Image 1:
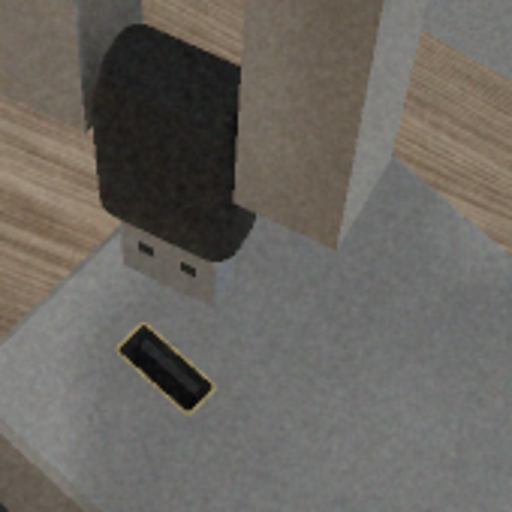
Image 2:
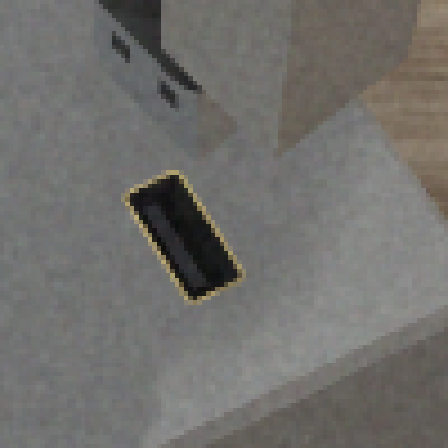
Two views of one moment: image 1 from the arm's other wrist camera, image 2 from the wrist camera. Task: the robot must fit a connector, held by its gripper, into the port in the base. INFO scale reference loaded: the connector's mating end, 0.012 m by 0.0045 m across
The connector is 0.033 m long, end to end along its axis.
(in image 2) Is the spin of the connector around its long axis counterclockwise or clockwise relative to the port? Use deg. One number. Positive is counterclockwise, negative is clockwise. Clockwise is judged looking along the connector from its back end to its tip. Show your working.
Across its tip, its midline runs from (144, 113) to (188, 79)
Matched to the port, that would run from (140, 108) to (192, 84)
So it's rolled about 13° counterclockwise
Final answer: 13
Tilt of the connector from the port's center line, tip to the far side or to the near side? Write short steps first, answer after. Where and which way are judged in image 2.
Tip at (166, 96)
10 mm back along its center line: (168, 17)
If it were straight, that would be at (160, 6)
The difference has a component of 11.1 px to the near side
At about 11.14 px/mm, that's 11.1 / 11.14 = 1.0 mm
Its back end leans asin(1.0 / 10) = 6° that way, so its tip points to the far side
Final answer: far side
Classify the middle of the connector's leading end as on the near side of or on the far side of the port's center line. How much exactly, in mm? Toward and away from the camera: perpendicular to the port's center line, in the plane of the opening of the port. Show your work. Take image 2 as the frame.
Image 2: tip at (166, 96), port at (183, 236)
Image 1: tip at (177, 272), port at (165, 368)
Let g be the gap along the axis, d the offset away from image 2's camera, and s the offset to the right in image 2
s ≈ -0.6 mm
In image 2 it looks 10.6 mm out along the axis: 0.57 g + 0.82 d = 10.6
In image 1 it looks 10.8 mm out along the axis: 0.41 g - 0.77 d - 0.49 s = 10.8
Solving: g = 21.6 mm, d = -2.1 mm
Final answer: near side, 2.1 mm
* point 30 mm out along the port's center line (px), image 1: (186, 253)
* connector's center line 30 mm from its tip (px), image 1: (176, 95)
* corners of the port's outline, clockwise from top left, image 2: (125, 196), (176, 171), (243, 277), (191, 302)
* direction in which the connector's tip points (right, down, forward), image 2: [0.04, 0.26, 0.96]
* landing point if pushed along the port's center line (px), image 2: (177, 257)
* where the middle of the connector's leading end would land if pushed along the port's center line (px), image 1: (164, 352)
